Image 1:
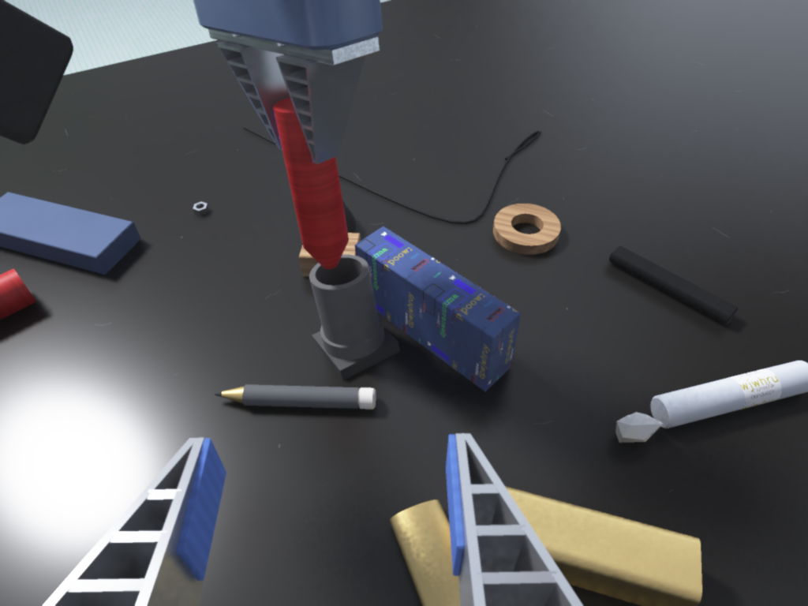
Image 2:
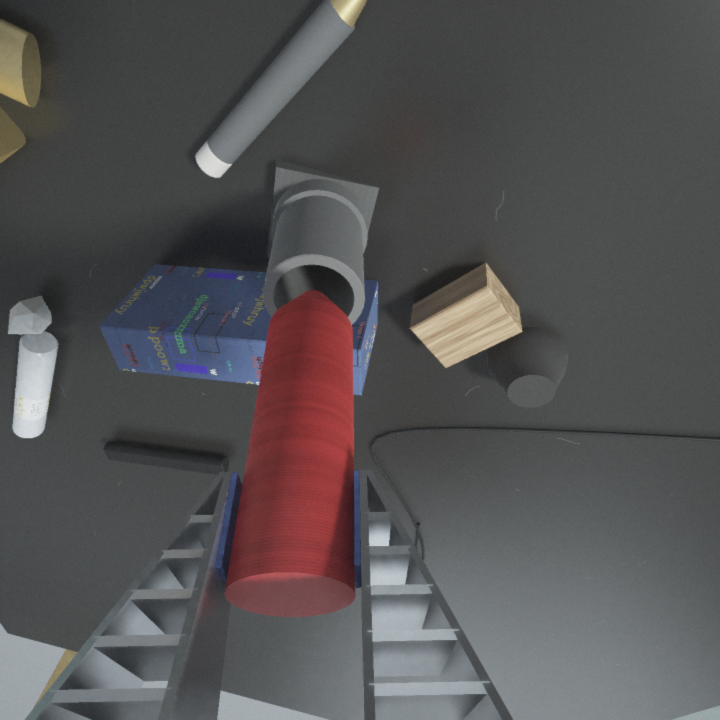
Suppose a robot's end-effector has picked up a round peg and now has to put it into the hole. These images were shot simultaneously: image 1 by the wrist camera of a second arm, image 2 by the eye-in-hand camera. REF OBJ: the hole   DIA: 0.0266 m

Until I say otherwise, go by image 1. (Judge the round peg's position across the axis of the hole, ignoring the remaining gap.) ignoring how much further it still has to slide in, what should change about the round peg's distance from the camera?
make it farther

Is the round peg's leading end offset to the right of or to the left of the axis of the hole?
Left

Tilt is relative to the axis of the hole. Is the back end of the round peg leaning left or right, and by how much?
Right, 2°

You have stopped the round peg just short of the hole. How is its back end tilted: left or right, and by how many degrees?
Right, 2°

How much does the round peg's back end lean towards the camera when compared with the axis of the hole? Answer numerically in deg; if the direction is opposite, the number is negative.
-1

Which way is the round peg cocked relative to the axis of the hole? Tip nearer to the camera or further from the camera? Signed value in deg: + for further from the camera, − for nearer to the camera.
-1
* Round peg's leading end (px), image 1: (330, 265)
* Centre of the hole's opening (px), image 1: (339, 271)
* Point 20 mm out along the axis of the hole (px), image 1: (332, 240)
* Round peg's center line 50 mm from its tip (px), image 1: (314, 180)
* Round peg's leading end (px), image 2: (313, 300)
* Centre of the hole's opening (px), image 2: (314, 299)
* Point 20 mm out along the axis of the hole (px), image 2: (310, 339)
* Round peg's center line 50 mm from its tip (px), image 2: (303, 432)
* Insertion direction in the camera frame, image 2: [-0.02, -0.69, 0.72]
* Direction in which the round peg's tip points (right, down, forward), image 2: [-0.02, -0.72, 0.69]
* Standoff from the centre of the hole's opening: 6.3 mm
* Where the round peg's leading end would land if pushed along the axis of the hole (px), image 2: (314, 288)
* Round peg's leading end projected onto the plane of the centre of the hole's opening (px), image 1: (332, 274)

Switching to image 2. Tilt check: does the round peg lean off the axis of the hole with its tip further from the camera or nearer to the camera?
Nearer

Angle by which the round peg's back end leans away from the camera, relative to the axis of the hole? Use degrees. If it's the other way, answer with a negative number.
3

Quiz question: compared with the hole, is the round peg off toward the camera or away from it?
Toward it

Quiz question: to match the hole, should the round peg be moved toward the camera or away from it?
Away from it
